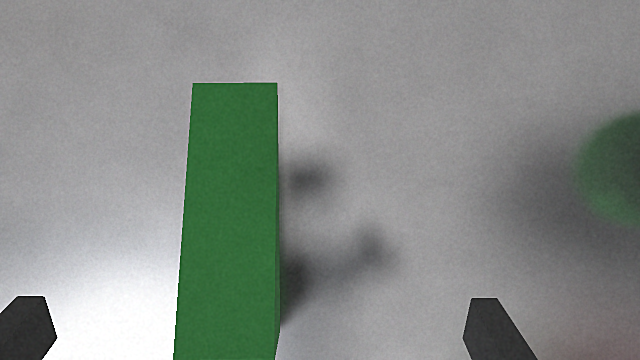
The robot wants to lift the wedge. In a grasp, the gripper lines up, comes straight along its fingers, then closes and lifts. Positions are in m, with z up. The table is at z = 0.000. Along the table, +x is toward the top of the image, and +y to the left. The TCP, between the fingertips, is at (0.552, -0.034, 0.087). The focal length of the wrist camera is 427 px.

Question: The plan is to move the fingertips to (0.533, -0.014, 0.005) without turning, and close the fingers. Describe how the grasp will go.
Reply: It's held firmly, and lifts cleanly.

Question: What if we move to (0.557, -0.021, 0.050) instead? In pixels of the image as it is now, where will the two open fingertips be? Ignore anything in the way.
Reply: (82, 260) and (383, 262)

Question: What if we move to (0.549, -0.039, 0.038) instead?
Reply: (154, 277) and (427, 279)

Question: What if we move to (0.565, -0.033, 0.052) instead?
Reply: (120, 238) and (423, 240)

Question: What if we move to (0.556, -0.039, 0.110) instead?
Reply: (5, 338) and (546, 339)
